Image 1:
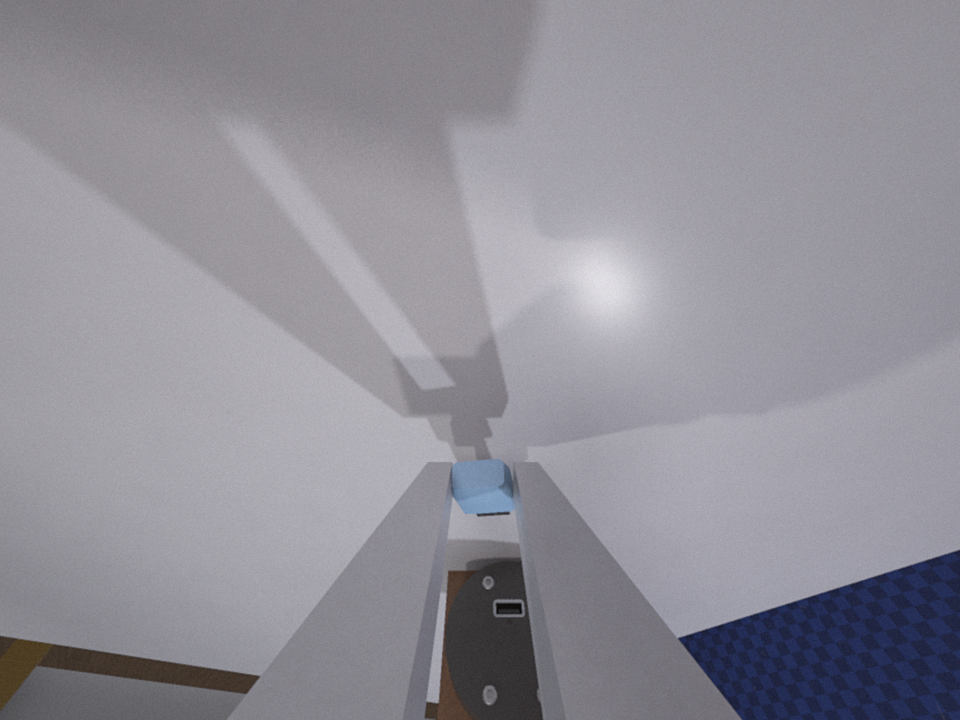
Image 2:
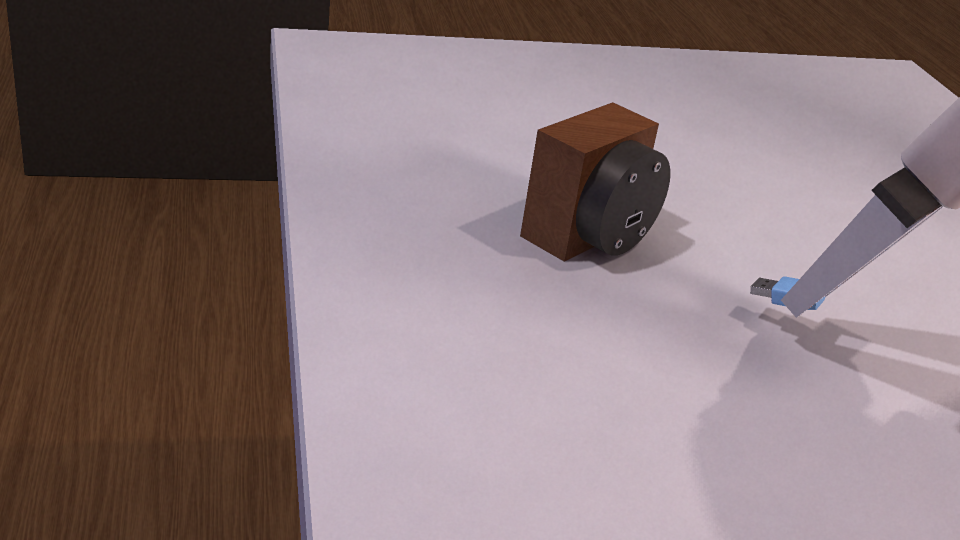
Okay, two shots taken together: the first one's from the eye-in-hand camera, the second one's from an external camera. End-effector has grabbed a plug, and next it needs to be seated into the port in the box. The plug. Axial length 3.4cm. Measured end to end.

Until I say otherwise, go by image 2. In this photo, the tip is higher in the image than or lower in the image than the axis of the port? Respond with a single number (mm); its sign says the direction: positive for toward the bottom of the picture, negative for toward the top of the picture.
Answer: 1.2
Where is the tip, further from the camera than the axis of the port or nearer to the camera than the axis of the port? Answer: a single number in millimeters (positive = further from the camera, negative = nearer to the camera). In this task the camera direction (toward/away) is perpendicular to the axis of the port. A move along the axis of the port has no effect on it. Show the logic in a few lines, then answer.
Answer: Image 2: tip at [754, 285], port at [634, 219]
Image 1: tip at [493, 509], port at [508, 608]
Let g be the gap along the axis, d the offset away from image 2's camera, and s the offset downward in image 2
s ≈ 1.2 mm
In image 2 it looks 69.9 mm out along the axis: 0.89 g + 0.45 d = 69.9
In image 1 it looks -9.5 mm across the axis (right is positive): -0.94 d + 0.35 s = -9.5
Solving: g = 73.2 mm, d = 10.6 mm
=> 10.6
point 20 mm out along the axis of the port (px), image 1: [511, 590]
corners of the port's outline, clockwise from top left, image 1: [495, 602], [521, 602], [522, 614], [495, 614]
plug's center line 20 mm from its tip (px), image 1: [485, 490]
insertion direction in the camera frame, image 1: [0.00, 0.81, 0.59]
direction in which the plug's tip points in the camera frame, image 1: [0.16, 0.63, 0.76]
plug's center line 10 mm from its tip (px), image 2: [773, 289]
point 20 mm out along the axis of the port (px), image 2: [664, 235]
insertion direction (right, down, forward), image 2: [-0.72, -0.44, 0.53]
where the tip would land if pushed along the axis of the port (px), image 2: [640, 225]
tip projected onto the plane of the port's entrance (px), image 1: [490, 592]
